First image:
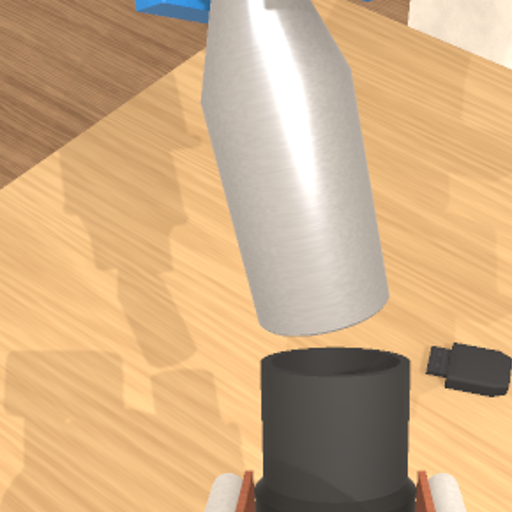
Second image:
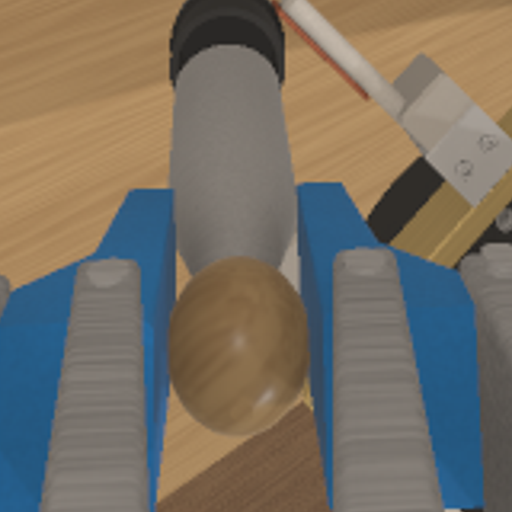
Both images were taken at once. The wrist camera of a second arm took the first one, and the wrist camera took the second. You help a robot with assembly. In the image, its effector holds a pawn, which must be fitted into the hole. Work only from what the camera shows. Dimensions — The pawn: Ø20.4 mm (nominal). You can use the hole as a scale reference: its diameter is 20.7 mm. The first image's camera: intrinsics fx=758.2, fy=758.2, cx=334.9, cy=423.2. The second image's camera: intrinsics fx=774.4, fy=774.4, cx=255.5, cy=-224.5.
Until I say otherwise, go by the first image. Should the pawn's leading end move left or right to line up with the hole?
right
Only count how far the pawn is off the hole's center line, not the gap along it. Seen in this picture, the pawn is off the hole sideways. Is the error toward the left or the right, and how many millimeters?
Toward the left, 1.7 mm
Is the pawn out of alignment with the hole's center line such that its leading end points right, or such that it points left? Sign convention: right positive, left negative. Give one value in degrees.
11
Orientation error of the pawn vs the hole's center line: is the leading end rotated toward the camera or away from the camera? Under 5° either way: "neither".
away
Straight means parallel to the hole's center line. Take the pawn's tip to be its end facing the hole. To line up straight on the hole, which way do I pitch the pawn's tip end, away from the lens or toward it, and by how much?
Toward the lens, 14°
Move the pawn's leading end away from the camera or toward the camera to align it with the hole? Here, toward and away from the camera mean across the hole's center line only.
away
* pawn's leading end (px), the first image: (324, 309)
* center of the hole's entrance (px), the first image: (335, 360)
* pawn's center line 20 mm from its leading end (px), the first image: (295, 177)
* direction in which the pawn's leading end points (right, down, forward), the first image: [0.19, 0.85, 0.49]
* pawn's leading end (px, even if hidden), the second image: (227, 91)
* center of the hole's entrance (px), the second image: (227, 67)
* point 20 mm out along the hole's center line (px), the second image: (227, 95)
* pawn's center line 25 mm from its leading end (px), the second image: (231, 181)
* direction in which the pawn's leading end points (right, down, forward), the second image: [-0.06, -0.19, 0.98]
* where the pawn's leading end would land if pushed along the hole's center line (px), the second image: (227, 79)
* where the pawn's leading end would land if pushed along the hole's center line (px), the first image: (324, 362)
